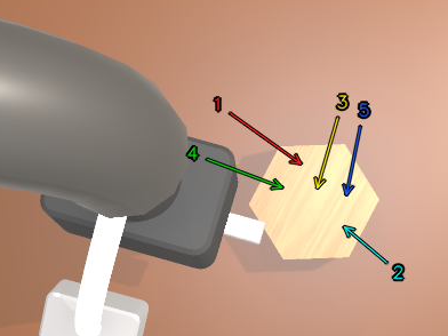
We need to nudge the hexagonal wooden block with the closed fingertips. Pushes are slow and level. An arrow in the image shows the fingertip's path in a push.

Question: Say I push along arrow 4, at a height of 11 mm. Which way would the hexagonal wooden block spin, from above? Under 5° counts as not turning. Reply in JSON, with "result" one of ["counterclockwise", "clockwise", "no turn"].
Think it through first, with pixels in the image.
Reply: The push goes from (207, 159) to (281, 187).
In the image, it goes mostly right.
The center of mass is at (314, 200).
The push's line passes through the center of mass.
Pushing right, through the center of mass, slides it with almost no turn.
Answer: {"result": "no turn"}
